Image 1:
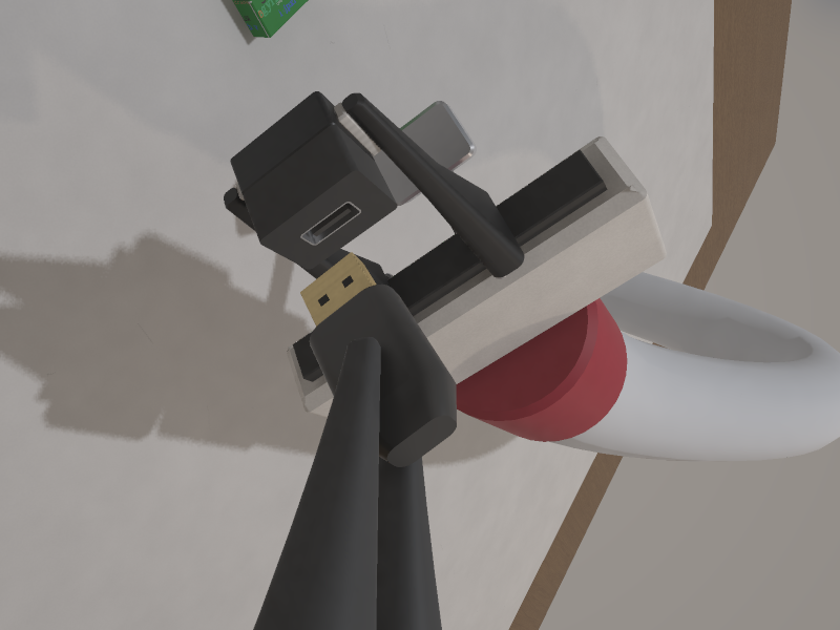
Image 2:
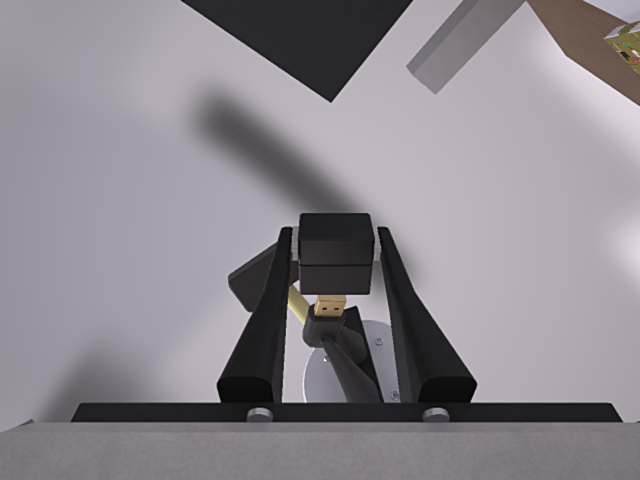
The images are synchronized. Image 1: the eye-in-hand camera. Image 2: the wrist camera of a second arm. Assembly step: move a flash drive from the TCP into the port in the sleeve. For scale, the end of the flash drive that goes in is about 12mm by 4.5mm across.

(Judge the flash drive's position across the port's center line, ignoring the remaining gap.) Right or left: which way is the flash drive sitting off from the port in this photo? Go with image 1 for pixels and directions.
left
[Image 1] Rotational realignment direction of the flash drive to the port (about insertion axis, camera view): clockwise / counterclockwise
counterclockwise
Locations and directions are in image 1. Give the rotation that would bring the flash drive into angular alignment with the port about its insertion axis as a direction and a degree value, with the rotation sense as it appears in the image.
anticlockwise 6 deg
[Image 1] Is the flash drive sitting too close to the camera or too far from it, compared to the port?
Too close
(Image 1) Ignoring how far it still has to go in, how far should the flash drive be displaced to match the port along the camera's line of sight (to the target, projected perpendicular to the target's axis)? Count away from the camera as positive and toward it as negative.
+10 mm
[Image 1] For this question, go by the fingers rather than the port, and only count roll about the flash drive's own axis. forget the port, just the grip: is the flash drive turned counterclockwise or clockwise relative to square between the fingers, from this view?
counterclockwise
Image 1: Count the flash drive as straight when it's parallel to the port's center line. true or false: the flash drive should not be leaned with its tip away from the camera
true
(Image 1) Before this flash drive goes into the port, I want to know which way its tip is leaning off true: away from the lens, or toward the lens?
Away from the lens
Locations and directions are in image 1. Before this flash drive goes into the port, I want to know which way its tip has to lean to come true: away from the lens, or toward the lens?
Toward the lens
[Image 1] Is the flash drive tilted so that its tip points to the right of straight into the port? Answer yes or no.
no
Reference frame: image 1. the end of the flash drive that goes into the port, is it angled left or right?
left
